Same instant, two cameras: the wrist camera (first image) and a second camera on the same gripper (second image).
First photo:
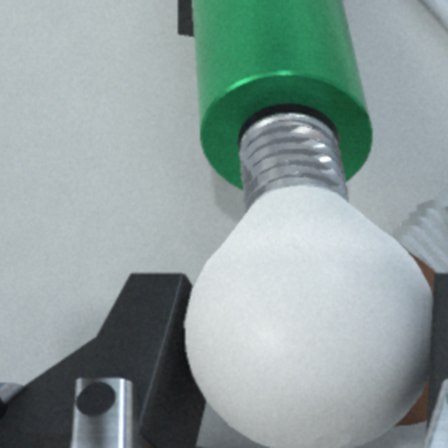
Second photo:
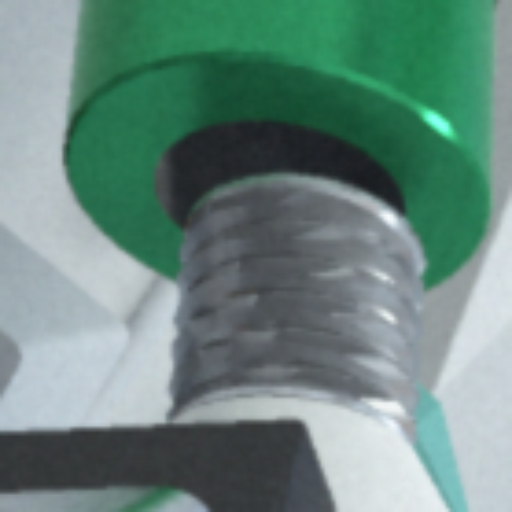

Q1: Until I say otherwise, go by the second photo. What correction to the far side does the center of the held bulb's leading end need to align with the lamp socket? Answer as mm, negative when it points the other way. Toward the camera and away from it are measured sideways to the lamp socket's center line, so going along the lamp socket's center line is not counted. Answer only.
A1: 0.5
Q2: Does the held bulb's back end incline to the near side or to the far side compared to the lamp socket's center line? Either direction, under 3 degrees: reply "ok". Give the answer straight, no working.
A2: ok
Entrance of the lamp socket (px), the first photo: (289, 143)
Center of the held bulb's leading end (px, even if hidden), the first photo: (289, 149)
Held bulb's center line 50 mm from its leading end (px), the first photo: (327, 403)
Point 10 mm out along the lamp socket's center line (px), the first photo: (296, 184)
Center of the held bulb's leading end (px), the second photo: (305, 242)
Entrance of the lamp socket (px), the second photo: (282, 201)
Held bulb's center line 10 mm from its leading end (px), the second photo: (297, 368)
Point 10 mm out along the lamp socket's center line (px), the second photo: (274, 325)
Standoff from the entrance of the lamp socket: 3.4 mm
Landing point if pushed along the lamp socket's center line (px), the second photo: (308, 201)
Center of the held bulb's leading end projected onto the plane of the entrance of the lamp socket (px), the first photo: (287, 135)
